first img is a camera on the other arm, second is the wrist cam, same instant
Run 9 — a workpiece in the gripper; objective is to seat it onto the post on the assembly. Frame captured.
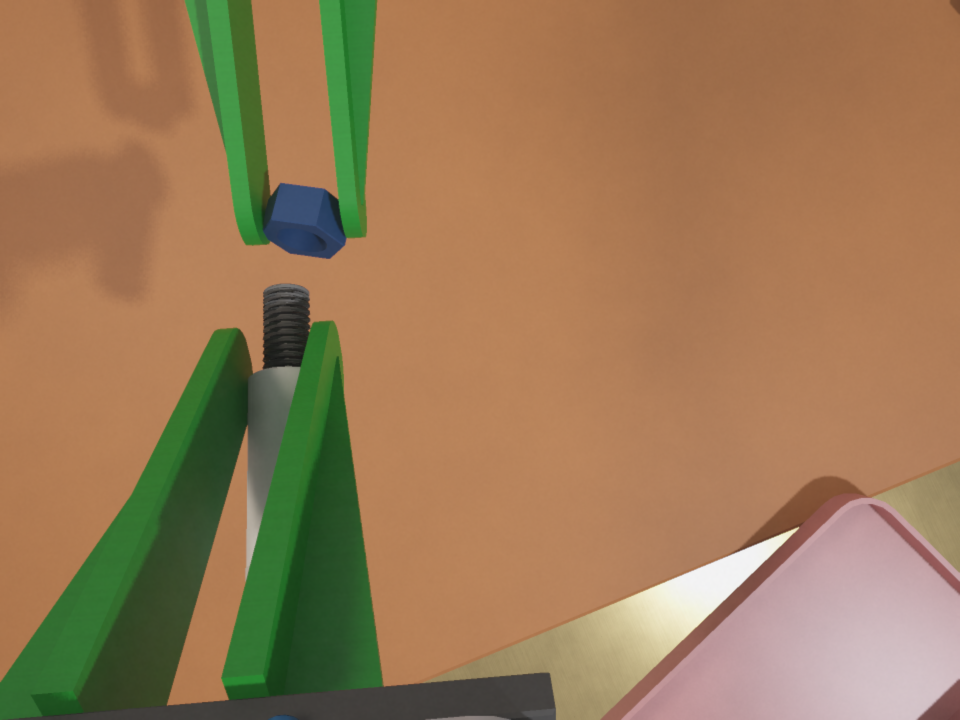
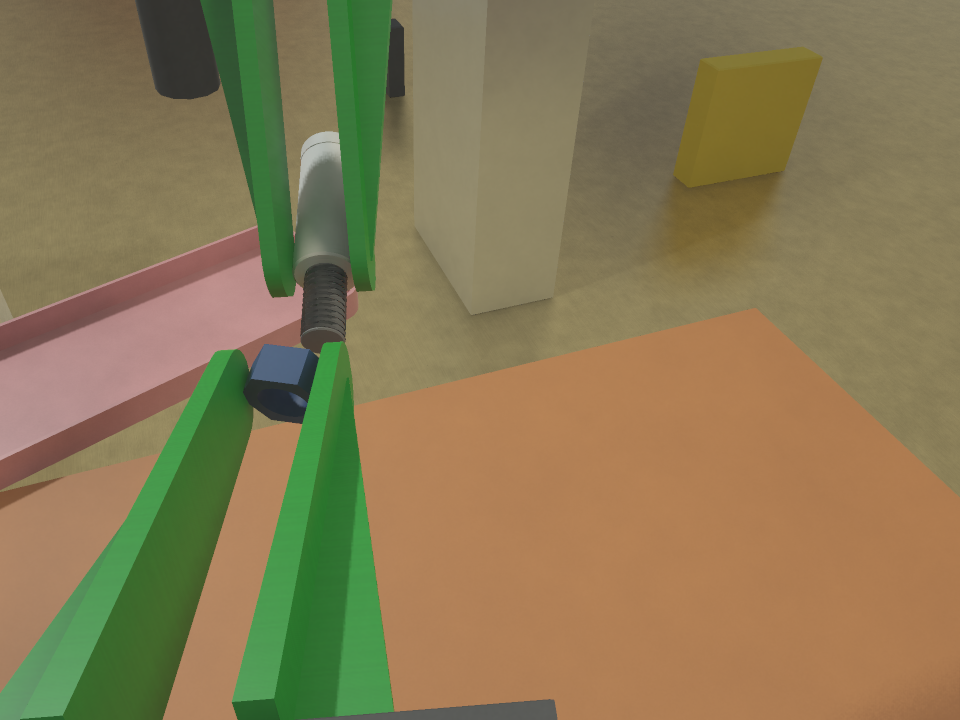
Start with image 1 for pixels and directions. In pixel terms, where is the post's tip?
[286, 292]
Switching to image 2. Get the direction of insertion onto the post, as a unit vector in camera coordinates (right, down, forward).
[-0.07, -0.82, 0.56]
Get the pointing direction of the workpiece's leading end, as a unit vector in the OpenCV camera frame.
[0.16, -0.82, 0.55]
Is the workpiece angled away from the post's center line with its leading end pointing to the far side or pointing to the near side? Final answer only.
Near side
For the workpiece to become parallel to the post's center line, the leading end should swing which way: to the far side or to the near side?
Far side
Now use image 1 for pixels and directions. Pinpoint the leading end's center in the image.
[301, 240]
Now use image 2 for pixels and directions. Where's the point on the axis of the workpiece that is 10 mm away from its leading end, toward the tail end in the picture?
[283, 402]
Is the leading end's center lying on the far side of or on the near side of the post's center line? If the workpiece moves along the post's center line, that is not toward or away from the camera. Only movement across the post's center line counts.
Near side
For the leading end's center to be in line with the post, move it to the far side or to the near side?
Far side
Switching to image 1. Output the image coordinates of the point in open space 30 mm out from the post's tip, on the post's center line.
[285, 188]
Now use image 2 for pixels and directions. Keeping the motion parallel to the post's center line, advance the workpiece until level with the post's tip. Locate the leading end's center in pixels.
[298, 331]
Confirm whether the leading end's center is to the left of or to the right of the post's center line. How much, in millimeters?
Left, 6.3 mm
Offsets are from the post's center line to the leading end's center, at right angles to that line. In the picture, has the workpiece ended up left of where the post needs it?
Yes
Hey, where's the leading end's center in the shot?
[295, 368]
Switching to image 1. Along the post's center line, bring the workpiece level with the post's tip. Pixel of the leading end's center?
[302, 281]
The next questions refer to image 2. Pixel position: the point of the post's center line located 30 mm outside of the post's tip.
[317, 443]
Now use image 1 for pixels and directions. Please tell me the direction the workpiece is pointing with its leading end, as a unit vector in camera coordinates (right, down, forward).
[-0.15, 0.94, -0.30]
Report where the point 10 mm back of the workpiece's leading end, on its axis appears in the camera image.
[310, 205]
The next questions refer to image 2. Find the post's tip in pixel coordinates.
[322, 342]
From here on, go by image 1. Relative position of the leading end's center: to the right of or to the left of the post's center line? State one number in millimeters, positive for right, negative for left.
+3.9
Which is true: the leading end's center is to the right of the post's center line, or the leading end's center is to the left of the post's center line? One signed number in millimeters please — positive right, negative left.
+3.9
